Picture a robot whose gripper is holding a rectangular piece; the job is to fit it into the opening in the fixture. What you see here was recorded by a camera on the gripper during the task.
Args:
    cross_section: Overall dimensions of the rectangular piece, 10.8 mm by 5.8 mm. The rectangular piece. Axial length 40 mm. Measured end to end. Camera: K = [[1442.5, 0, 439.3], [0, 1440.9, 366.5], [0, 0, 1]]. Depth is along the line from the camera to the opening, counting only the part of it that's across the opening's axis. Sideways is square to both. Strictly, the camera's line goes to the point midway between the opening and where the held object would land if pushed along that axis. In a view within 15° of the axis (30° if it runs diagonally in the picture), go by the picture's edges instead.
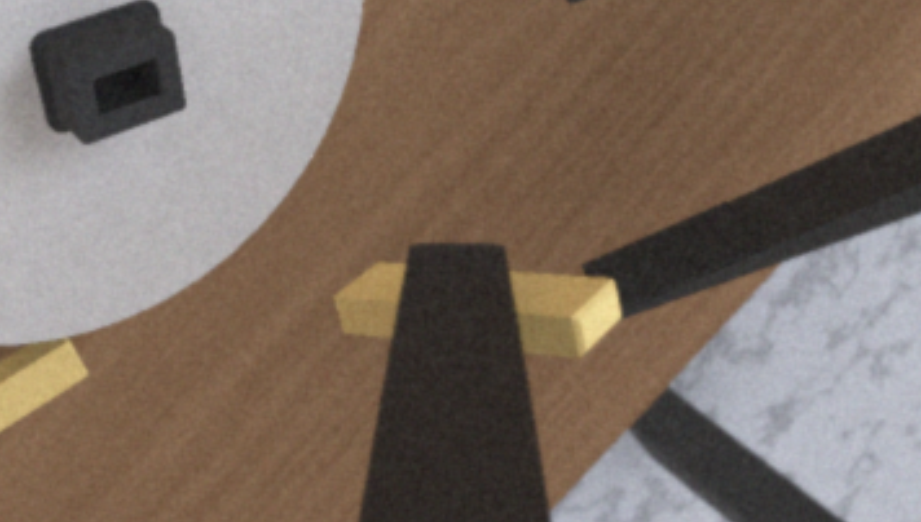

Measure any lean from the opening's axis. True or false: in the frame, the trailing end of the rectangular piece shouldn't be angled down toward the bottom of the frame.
False
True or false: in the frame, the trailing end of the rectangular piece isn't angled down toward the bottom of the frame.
True
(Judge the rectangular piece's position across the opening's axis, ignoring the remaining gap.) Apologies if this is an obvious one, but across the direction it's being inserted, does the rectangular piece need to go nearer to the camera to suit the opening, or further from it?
further
